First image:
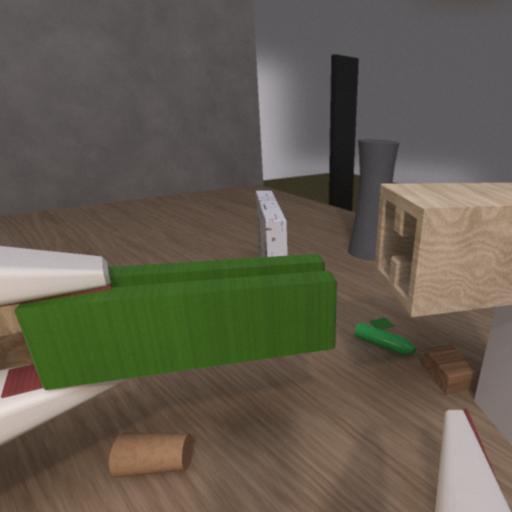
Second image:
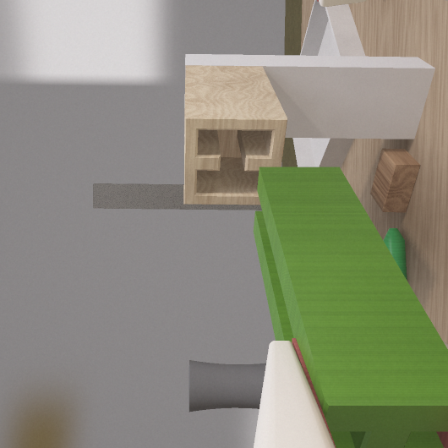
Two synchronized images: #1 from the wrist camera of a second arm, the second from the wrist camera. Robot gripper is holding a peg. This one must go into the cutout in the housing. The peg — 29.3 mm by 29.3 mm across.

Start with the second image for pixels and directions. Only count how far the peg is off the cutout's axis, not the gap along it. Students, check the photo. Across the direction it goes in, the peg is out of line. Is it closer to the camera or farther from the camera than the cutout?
Farther

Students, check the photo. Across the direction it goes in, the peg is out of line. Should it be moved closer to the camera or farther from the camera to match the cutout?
Closer

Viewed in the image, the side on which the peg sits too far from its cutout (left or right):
Right
